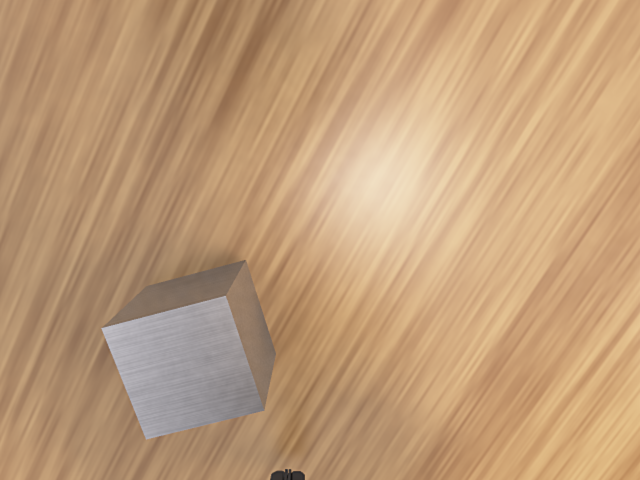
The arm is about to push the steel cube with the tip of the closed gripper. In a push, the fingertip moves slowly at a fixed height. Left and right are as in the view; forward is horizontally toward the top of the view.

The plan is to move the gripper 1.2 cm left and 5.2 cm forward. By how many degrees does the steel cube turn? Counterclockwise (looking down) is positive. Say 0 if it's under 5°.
38

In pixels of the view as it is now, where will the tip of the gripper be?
[243, 312]

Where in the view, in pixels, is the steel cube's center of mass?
[199, 342]

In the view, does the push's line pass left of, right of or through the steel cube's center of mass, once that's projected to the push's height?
Right of it
